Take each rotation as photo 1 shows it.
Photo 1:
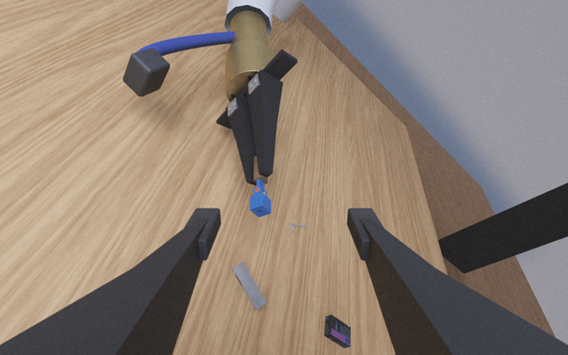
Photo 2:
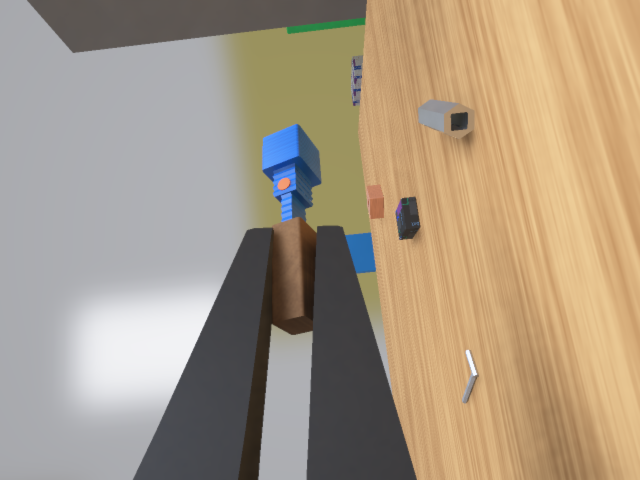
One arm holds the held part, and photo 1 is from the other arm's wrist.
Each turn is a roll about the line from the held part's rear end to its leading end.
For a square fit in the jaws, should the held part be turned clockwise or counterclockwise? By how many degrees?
22° counterclockwise

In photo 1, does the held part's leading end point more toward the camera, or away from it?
Toward
